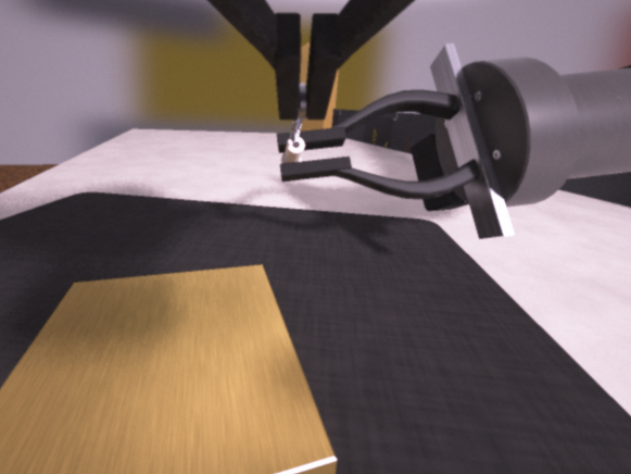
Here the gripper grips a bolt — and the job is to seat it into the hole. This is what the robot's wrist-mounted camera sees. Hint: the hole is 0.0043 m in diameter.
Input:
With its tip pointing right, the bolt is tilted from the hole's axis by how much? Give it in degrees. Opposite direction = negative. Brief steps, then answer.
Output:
Tip at (293, 138)
30 mm back along its center line: (300, 107)
If it were straight, that would be at (302, 108)
The difference has a component of 2.0 px left
At about 2.54 px/mm, that's 2.0 / 2.54 = 0.8 mm
Its back end leans asin(0.8 / 30) = 2° that way, so its tip points right
=> 2
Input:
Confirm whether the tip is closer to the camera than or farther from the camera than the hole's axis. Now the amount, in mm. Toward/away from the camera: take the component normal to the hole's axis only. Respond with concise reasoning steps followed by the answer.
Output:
Tip at (293, 138), hole at (295, 144)
Gap along the axis ≈ 7.8 mm
Pushed straight in, it lands at (292, 144)
Its miss has a component of 1.2 px closer to the camera
Scale that way ≈ 1.81 px/mm
Offset = 1.2 / 1.81 = 0.7 mm
=> closer, 0.7 mm
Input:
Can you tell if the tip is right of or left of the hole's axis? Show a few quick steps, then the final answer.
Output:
Tip at (293, 138), hole at (295, 144)
Gap along the axis ≈ 7.8 mm
Pushed straight in, it lands at (292, 144)
Its miss has a component of 3.7 px left
Scale that way ≈ 1.96 px/mm
Offset = 3.7 / 1.96 = 1.9 mm
=> left
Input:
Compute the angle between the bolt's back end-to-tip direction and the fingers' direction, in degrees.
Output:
5°
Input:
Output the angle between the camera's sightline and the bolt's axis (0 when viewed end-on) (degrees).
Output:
24°
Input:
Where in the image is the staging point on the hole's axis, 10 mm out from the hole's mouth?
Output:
(298, 136)
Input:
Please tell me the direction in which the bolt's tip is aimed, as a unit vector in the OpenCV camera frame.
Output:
[-0.10, 0.31, 0.95]
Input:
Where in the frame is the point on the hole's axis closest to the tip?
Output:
(297, 138)
